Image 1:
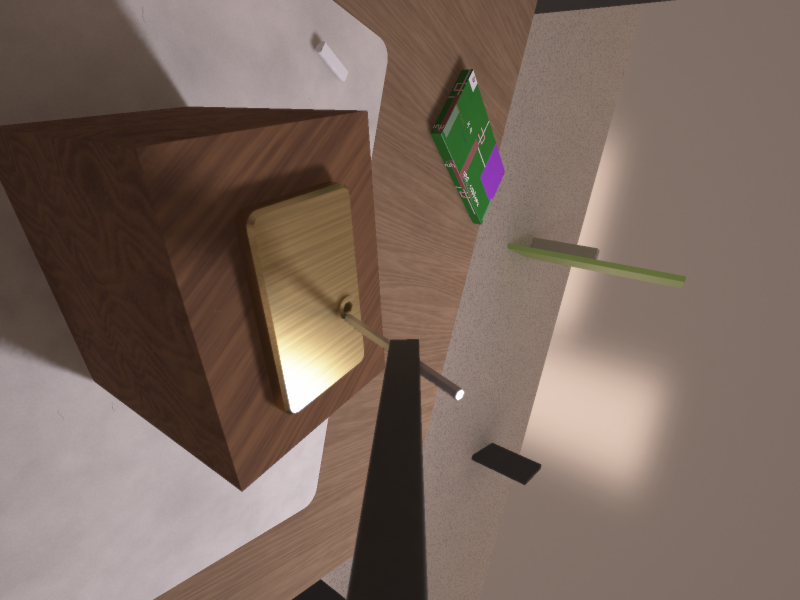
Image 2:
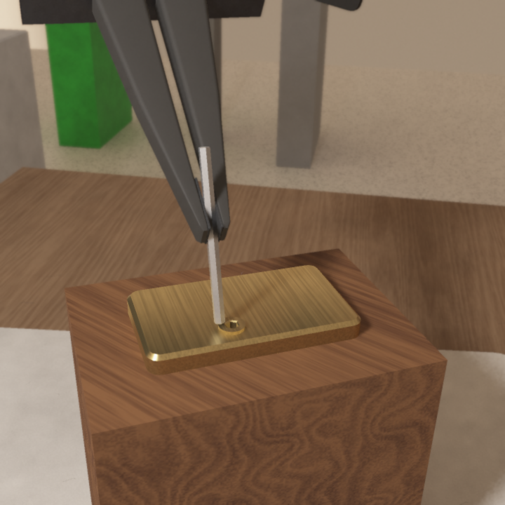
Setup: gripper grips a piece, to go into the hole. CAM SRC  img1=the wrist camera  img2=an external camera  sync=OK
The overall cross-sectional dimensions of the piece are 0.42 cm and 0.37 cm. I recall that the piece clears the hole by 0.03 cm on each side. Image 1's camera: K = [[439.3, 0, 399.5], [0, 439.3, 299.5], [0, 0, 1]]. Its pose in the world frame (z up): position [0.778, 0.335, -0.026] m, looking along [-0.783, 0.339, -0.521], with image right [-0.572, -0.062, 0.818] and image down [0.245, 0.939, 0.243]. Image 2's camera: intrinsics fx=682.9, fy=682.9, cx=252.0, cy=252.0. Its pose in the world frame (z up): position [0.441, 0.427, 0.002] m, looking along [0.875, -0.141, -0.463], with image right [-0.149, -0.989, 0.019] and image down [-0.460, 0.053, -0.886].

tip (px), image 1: (348, 318)
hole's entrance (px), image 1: (347, 307)
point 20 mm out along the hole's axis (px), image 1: (386, 320)
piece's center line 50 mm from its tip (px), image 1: (429, 374)
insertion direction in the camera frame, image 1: [-0.82, -0.24, 0.52]
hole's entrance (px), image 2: (231, 324)
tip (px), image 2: (219, 322)
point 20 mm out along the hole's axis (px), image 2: (232, 276)
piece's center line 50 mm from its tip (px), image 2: (207, 187)
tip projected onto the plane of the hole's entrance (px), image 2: (219, 324)
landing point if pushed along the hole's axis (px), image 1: (347, 317)
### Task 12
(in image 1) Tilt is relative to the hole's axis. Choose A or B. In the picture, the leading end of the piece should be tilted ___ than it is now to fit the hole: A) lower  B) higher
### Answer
A
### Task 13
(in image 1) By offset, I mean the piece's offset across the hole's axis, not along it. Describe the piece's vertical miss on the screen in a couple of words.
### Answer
Too far down
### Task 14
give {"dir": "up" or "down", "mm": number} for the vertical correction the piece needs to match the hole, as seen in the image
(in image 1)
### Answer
{"dir": "up", "mm": 4}
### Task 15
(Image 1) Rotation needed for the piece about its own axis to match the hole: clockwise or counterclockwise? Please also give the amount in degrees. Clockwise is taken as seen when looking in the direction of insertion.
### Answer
Hard to tell from this view: probably between 25° clockwise and 7° counterclockwise. A closer look or another angle would help.
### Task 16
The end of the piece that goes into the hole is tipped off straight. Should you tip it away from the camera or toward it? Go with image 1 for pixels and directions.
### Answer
toward
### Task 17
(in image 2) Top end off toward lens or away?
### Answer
away
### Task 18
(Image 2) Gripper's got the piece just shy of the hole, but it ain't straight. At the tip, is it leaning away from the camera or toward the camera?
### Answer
Toward
